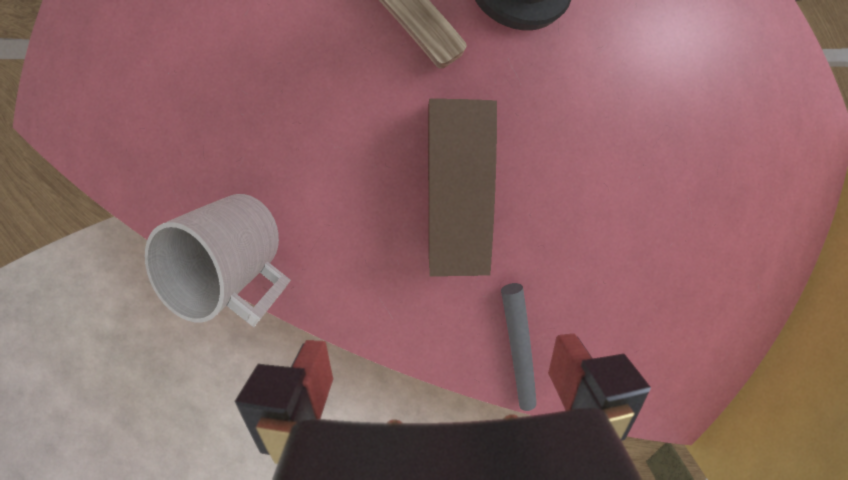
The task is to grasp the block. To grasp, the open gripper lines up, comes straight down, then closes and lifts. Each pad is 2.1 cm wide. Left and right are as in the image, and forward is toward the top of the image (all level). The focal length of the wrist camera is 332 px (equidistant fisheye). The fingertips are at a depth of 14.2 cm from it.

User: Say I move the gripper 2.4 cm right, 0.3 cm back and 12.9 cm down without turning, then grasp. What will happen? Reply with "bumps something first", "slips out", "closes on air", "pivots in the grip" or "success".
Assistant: success

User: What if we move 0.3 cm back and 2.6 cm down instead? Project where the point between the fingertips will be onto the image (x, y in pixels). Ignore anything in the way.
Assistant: [439, 335]

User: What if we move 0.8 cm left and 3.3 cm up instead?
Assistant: [425, 417]

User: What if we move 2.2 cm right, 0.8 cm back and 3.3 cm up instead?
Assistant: [502, 427]

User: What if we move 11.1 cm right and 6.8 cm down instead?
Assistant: [596, 288]
